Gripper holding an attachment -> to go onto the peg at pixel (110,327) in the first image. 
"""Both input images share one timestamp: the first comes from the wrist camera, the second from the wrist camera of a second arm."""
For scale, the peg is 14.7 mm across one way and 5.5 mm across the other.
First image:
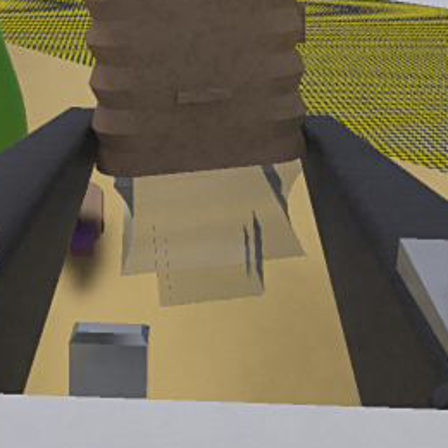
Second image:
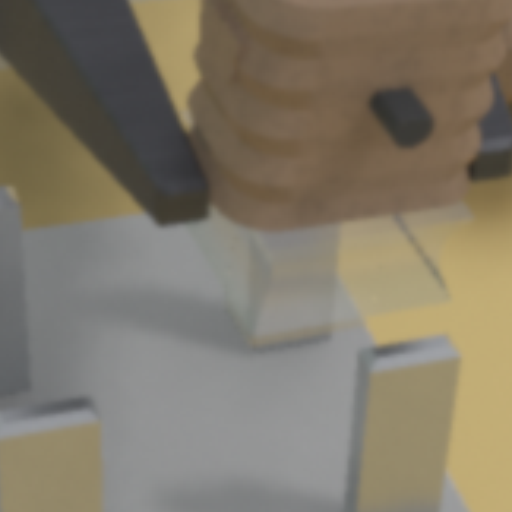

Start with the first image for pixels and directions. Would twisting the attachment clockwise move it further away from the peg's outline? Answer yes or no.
No
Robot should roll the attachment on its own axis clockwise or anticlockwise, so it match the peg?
clockwise
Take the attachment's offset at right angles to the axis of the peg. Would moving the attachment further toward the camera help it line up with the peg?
No
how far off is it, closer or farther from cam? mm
closer, 1.4 mm
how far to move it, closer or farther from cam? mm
farther, 1.4 mm
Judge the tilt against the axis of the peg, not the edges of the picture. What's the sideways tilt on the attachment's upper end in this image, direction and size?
Left, 5°
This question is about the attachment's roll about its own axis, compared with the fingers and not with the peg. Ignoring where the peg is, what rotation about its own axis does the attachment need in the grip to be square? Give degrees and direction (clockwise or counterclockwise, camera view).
6° clockwise
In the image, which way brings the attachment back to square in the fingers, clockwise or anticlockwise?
clockwise
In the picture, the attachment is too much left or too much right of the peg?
Too much right
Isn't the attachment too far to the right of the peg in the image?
Yes
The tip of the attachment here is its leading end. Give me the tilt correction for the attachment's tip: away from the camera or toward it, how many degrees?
Away from the camera, 4°
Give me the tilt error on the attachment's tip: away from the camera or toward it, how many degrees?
Toward the camera, 4°
